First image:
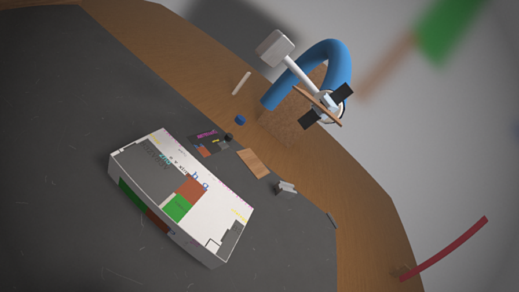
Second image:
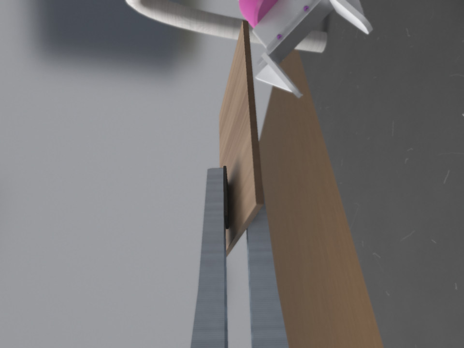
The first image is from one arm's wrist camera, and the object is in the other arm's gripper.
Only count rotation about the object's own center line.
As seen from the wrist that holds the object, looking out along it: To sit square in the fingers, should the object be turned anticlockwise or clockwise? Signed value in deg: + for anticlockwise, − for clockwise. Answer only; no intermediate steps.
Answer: 13.0
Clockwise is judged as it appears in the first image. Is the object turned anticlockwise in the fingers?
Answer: Yes
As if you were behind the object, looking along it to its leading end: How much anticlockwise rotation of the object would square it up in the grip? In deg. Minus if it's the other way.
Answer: 13.0
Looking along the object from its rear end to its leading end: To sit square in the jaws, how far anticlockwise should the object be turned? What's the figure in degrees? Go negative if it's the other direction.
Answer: 13.0
